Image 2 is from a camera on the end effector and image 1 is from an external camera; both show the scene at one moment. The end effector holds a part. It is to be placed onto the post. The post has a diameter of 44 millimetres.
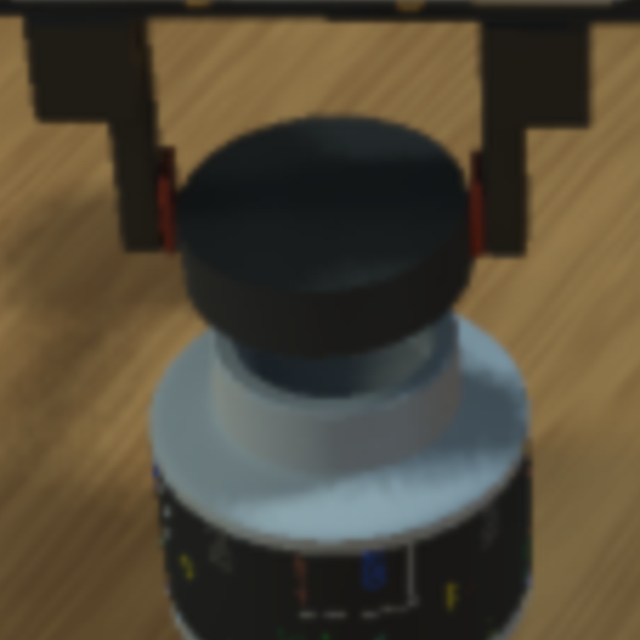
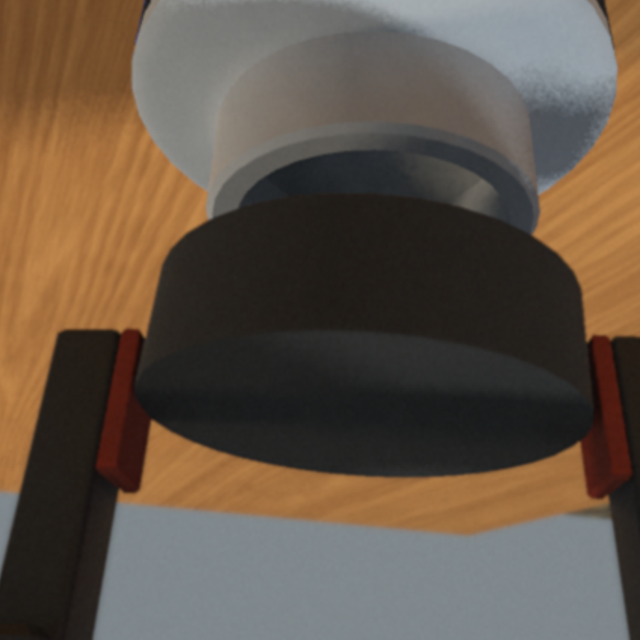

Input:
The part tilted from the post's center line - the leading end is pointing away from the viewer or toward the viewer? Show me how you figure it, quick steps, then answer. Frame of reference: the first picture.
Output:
Leading end at (330, 267)
10 mm back along its center line: (324, 221)
If it were straight, that would be at (327, 222)
The difference has a component of 1.0 px away from the viewer
At about 3.63 px/mm, that's 1.0 / 3.63 = 0.3 mm
Its rear end leans asin(0.3 / 10) = 2° that way, so its leading end points toward the viewer
Final answer: Toward
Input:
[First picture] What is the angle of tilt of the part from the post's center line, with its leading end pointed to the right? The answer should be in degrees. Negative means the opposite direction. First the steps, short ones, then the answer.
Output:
Leading end at (330, 267)
10 mm back along its center line: (324, 221)
If it were straight, that would be at (327, 222)
The difference has a component of 2.6 px to the left
At about 5.84 px/mm, that's 2.6 / 5.84 = 0.4 mm
Its rear end leans asin(0.4 / 10) = 2° that way, so its leading end points to the right
Final answer: 2
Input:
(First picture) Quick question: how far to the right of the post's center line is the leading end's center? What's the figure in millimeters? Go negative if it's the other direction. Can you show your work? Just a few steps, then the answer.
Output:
Leading end at (330, 267), post at (334, 331)
Gap along the axis ≈ 12.4 mm
Pushed straight on, it lands at (333, 322)
Its miss has a component of 0.3 px to the left
Scale that way ≈ 5.7 px/mm
Offset = 0.3 / 5.7 = 0.1 mm
Final answer: -0.1
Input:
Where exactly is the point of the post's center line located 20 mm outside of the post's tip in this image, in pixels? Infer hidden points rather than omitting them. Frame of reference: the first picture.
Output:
(328, 241)
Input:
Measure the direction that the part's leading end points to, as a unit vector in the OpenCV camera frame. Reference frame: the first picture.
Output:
[0.04, 0.68, 0.73]
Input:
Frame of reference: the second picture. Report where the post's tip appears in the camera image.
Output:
(372, 230)
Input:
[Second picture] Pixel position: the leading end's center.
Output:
(369, 307)
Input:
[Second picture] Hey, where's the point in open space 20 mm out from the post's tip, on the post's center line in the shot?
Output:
(371, 373)
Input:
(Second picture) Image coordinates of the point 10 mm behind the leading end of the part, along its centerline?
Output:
(364, 385)
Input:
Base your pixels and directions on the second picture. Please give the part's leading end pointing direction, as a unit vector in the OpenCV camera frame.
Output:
[0.06, -0.86, 0.51]
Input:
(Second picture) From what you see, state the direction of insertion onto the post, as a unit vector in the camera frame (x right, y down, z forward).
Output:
[0.01, -0.87, 0.49]
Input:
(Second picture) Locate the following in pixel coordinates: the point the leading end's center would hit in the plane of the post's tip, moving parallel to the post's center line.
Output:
(370, 221)
